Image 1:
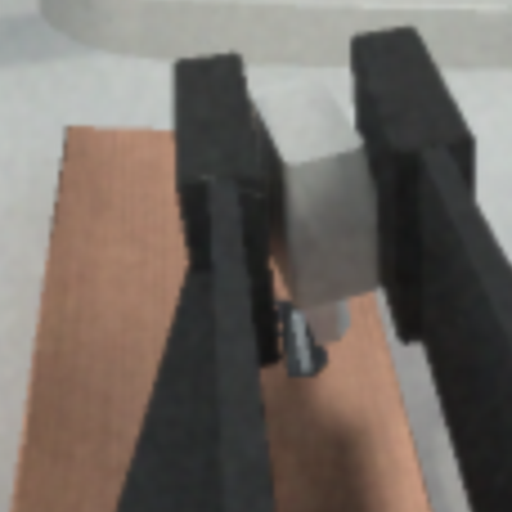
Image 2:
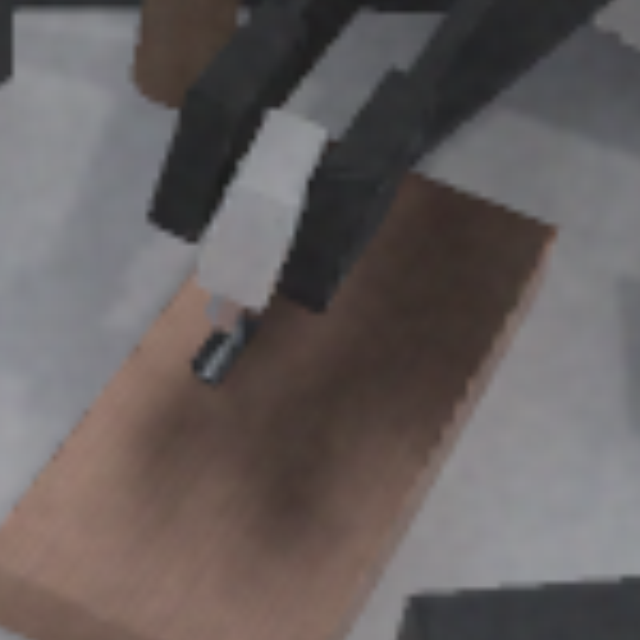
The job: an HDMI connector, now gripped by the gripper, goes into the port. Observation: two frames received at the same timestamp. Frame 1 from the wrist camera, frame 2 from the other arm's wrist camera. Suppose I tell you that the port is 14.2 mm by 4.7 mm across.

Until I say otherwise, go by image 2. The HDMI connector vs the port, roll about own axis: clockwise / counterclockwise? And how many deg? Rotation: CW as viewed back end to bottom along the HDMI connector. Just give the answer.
9° counterclockwise

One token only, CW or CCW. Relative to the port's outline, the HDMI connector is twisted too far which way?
CCW

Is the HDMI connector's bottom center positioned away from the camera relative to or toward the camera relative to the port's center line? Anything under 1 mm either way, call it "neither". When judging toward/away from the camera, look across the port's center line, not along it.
Away

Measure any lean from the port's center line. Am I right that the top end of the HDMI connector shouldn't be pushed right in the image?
Yes

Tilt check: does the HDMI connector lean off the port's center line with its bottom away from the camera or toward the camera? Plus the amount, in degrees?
4° away

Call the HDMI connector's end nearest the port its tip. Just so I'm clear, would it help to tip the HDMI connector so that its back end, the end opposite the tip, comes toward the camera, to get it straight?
No
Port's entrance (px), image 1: (302, 336)
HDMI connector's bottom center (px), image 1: (320, 306)
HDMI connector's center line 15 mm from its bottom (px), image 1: (312, 212)
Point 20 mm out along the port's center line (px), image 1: (322, 215)
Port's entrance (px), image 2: (222, 347)
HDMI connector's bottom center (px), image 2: (230, 295)
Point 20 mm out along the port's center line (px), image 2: (236, 242)
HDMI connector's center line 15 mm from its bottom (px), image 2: (257, 223)
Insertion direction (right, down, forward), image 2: [0.01, 0.64, 0.77]
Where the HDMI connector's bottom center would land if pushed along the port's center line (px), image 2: (225, 334)
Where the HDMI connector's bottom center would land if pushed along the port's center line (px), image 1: (312, 349)

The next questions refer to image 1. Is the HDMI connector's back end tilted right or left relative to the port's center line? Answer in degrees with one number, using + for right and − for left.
-10

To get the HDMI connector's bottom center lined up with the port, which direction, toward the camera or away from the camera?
Away

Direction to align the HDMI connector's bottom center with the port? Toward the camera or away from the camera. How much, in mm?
2.3 mm away
